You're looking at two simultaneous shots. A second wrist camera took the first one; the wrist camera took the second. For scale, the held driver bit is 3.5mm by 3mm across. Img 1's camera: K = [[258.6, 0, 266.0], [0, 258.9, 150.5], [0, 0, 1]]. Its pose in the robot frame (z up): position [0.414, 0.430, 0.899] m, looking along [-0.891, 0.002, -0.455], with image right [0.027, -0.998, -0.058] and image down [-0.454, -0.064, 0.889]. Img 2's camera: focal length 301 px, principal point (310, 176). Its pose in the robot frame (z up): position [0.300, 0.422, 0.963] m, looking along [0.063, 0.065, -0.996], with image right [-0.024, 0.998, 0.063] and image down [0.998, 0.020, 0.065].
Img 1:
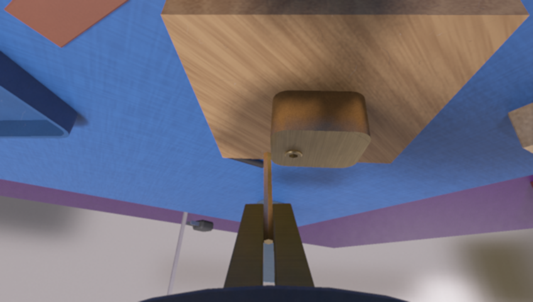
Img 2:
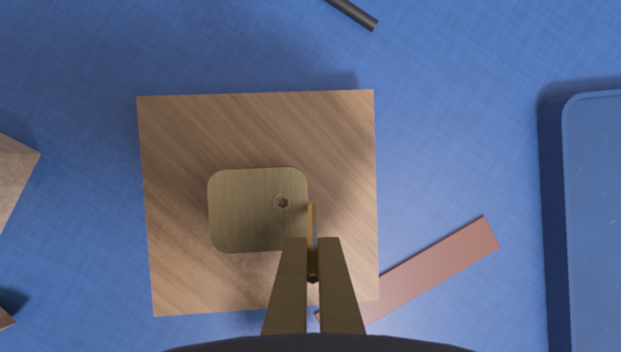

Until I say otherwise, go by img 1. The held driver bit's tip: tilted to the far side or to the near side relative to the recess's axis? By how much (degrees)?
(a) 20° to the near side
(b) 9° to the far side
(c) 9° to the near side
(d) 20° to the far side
d

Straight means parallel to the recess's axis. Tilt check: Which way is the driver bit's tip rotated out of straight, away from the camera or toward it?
The tip is rotated 20° away from the camera.

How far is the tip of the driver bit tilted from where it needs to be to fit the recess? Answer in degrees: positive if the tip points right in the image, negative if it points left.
-4°

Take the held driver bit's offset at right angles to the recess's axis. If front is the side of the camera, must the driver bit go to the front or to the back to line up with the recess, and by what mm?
To the back, 1.9 mm.

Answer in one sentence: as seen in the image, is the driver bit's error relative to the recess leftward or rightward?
Its error is leftward.

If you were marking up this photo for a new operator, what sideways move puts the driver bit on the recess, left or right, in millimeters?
Right, 10.7 mm
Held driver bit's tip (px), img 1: (267, 154)
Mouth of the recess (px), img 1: (293, 155)
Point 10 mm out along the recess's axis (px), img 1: (293, 178)
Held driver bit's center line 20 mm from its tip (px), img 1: (267, 193)
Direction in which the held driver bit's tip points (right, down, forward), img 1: [-0.01, -0.68, 0.73]
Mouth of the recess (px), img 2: (283, 202)
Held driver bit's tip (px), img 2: (311, 206)
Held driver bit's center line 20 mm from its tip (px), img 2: (312, 238)
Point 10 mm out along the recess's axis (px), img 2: (282, 207)
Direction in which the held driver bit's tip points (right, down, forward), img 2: [0.00, -0.40, 0.92]
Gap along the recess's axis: 0.7 mm
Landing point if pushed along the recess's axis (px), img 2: (311, 206)
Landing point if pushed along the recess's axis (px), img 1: (267, 152)
